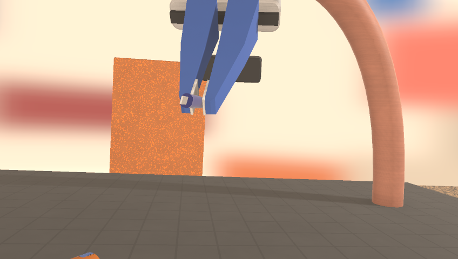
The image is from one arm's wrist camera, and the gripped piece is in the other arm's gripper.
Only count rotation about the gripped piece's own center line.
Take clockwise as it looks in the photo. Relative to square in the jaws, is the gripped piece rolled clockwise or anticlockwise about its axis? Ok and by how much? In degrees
14.0° clockwise
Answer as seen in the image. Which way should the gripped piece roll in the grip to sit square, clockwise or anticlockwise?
anticlockwise
